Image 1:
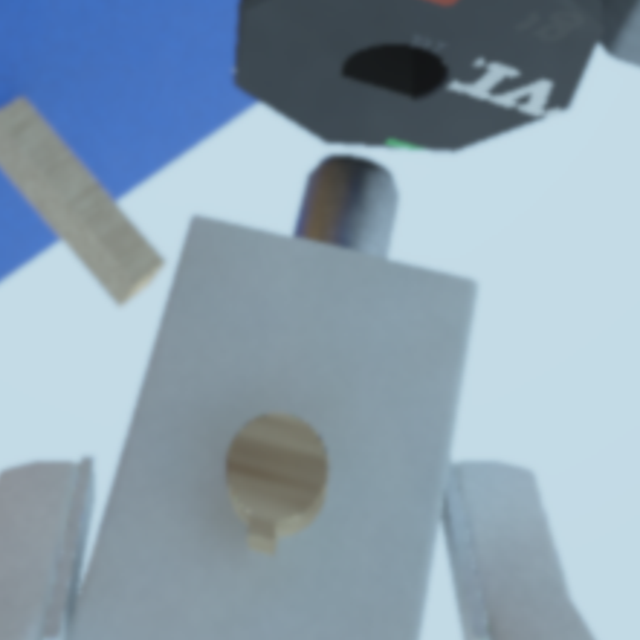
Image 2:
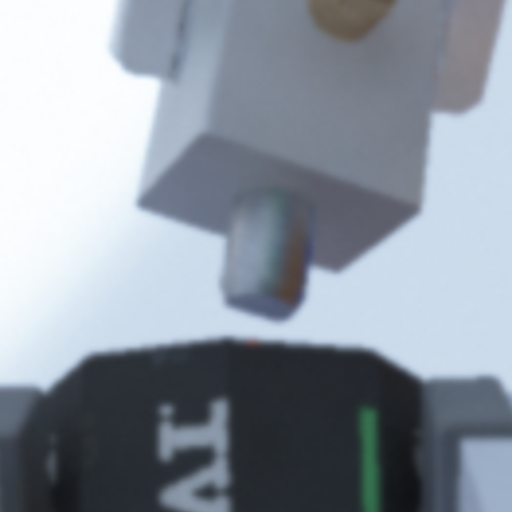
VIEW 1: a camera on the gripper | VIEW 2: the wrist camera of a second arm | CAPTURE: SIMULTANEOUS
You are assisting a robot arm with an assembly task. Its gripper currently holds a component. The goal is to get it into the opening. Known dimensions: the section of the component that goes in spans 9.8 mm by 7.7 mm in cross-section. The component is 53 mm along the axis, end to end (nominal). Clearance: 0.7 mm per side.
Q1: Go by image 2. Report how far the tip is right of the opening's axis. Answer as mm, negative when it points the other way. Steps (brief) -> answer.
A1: Tip at (259, 308), opening at (242, 386)
Gap along the axis ≈ 9.7 mm
Pushed straight in, it lands at (261, 395)
Its miss has a component of 18.7 px right
Scale that way ≈ 9.31 px/mm
Offset = 18.7 / 9.31 = 2.0 mm
Answer: 2.0
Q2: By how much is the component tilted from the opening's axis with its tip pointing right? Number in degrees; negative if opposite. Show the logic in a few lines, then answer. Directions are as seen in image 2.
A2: Tip at (259, 308)
30 mm back along its center line: (294, 80)
If it were straight, that would be at (256, 59)
The difference has a component of 38.7 px right
At about 8.5 px/mm, that's 38.7 / 8.5 = 4.6 mm
Its back end leans asin(4.6 / 30) = 9° that way, so its tip points left
Answer: -9
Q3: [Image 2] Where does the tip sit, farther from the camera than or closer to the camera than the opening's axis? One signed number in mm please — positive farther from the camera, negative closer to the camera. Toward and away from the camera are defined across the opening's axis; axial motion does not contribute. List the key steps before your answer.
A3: Image 2: tip at (259, 308), opening at (242, 386)
Image 1: tip at (356, 171), opening at (394, 74)
Let g be the gap along the axis, d the offset away from image 2's camera, and s the offset to the right in image 2
s ≈ 2.0 mm
In image 2 it looks 8.5 mm out along the axis: 0.98 g - 0.21 d = 8.5
In image 1 it looks 9.9 mm out along the axis: 0.84 g + 0.48 d - 0.26 s = 9.9
Solving: g = 9.7 mm, d = 4.7 mm
Answer: 4.7
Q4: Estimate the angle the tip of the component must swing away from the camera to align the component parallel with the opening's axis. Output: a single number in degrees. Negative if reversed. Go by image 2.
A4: 9
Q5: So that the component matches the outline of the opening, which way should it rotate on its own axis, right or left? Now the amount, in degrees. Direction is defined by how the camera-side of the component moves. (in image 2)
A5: left, 26°
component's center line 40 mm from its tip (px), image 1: (261, 583)
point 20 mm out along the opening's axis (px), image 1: (397, 249)
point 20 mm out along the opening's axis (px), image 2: (240, 207)
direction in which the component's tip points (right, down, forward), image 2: [-0.13, 0.89, -0.44]
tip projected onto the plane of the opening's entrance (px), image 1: (357, 90)
